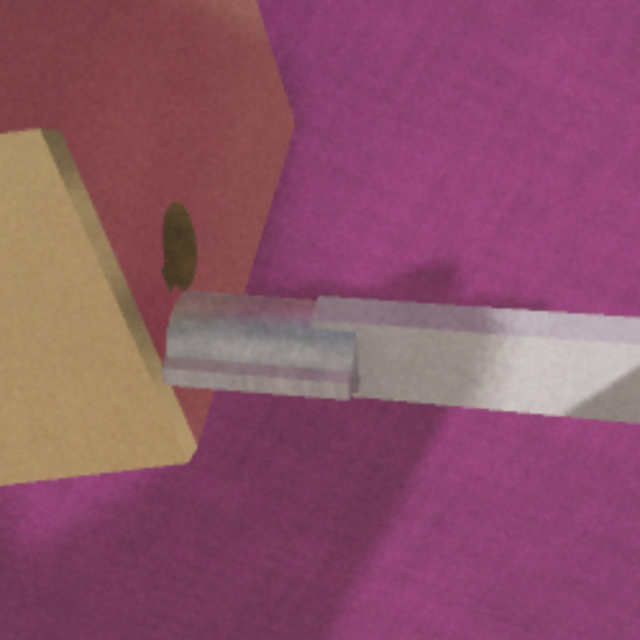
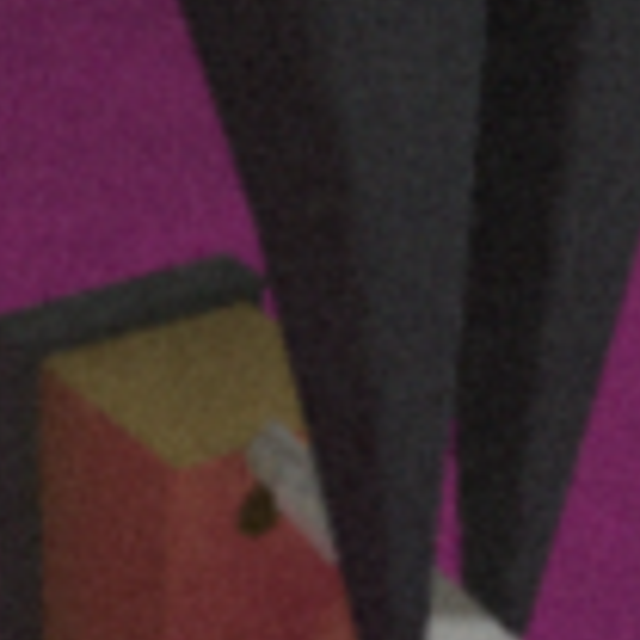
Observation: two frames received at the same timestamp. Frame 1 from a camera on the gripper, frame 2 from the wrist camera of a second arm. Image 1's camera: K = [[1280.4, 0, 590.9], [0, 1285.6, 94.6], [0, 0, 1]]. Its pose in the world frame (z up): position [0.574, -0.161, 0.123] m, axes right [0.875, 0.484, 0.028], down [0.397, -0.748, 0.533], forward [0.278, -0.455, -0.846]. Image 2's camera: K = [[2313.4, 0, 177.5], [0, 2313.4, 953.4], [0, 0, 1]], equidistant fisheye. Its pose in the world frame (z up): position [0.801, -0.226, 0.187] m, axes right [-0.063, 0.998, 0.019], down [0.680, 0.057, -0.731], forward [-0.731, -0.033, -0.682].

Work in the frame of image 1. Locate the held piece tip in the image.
(180, 333)
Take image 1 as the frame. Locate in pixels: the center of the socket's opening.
(180, 245)
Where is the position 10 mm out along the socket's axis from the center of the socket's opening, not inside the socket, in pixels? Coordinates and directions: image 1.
(312, 228)
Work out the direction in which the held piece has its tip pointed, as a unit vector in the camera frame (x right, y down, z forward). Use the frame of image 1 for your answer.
[-1.00, -0.08, 0.02]
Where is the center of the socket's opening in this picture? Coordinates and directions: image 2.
(260, 512)
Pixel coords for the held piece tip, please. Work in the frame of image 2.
(270, 452)
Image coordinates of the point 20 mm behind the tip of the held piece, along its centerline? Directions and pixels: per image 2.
(349, 531)
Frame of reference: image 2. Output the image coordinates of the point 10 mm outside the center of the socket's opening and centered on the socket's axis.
(312, 553)
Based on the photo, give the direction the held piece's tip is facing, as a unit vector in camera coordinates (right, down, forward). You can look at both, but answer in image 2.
[-0.38, -0.58, 0.73]
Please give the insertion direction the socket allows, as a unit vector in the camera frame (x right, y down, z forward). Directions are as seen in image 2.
[-0.55, -0.58, 0.60]
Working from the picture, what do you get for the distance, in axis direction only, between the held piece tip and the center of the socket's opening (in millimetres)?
2.1 mm
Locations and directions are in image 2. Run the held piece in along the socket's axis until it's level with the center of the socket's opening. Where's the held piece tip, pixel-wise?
(259, 444)
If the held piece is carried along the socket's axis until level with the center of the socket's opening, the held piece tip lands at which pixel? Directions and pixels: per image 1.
(150, 337)
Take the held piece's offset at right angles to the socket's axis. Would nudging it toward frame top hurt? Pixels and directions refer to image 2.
Yes
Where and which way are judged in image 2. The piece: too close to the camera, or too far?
Too close
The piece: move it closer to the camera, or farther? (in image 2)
Farther
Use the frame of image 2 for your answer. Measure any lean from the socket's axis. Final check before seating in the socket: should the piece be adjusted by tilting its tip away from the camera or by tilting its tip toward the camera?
It should be adjusted by tilting its tip 11° toward the camera.
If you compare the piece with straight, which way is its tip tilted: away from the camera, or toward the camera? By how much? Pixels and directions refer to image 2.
Away from the camera, 11 degrees
